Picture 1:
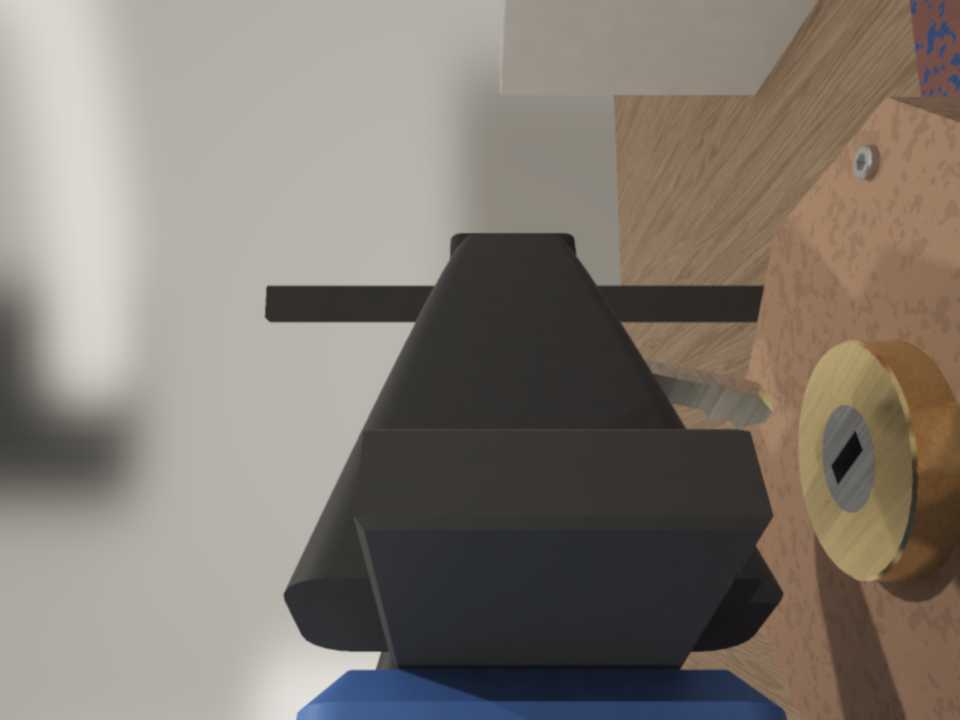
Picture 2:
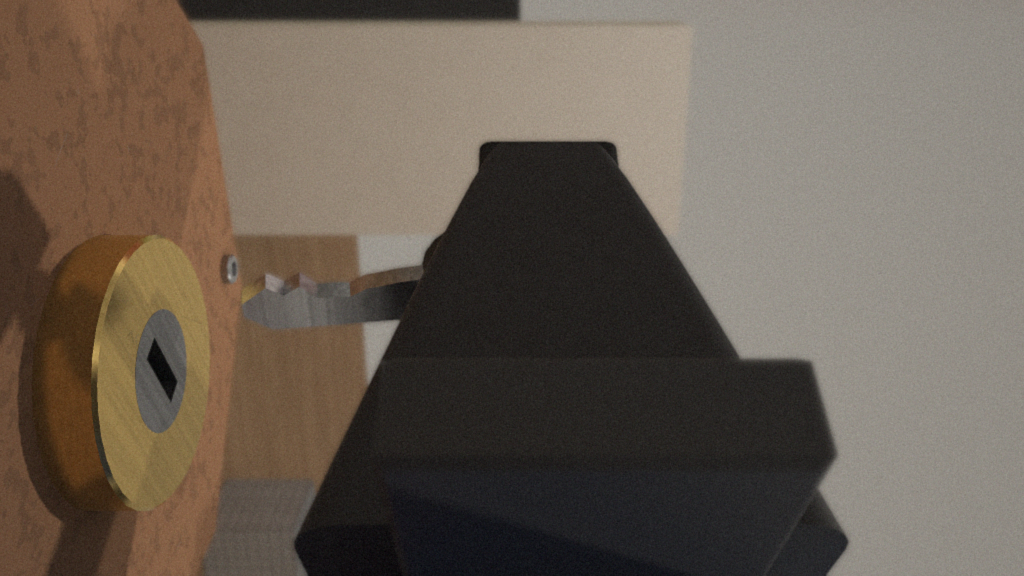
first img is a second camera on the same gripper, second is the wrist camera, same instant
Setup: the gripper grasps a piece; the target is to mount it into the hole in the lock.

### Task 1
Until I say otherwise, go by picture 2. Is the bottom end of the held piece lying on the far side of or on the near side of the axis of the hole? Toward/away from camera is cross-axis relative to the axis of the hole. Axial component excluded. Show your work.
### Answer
Picture 2: leading end at (243, 303), hole at (162, 370)
Picture 1: leading end at (768, 410), hole at (846, 458)
Let g be the gap along the axis, d the offset away from picture 2's camera, and s the offset downward in picture 2
s ≈ -7.7 mm
In picture 2 it looks 8.5 mm out along the axis: 0.92 g + 0.38 d + 0.02 s = 8.5
In picture 1 it looks -6.6 mm across the axis (down is positive): -0.93 d + 0.36 s = -6.6
Solving: g = 7.7 mm, d = 4.1 mm
=> Far side

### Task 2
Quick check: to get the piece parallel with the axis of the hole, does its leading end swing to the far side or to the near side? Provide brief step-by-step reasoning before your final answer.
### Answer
If it were straight, the piece would be seen about 72° from end-on
It's seen about 83° from end-on
Its rear end leans 83 - 72 = 11° to the far side, so its leading end points to the near side
=> Far side

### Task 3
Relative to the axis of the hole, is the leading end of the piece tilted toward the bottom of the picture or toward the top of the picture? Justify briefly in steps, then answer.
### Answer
Leading end at (243, 303)
10 mm back along its center line: (329, 297)
If it were straight, that would be at (327, 303)
The difference has a component of 6.5 px toward the top of the picture
At about 8.37 px/mm, that's 6.5 / 8.37 = 0.8 mm
Its rear end leans asin(0.8 / 10) = 5° that way, so its leading end points toward the bottom of the picture
=> Down
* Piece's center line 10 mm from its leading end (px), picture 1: (697, 395)
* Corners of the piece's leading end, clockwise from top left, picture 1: (771, 398), (772, 411), (765, 421), (764, 408)
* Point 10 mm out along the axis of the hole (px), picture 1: (769, 458)
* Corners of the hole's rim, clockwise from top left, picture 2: (153, 337), (177, 381), (170, 402), (146, 359)
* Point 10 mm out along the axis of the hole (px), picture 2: (251, 370)
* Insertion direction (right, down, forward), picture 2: [-1.00, 0.00, 0.00]
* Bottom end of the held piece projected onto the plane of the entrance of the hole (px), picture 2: (178, 303)
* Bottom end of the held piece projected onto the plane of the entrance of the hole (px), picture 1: (823, 410)
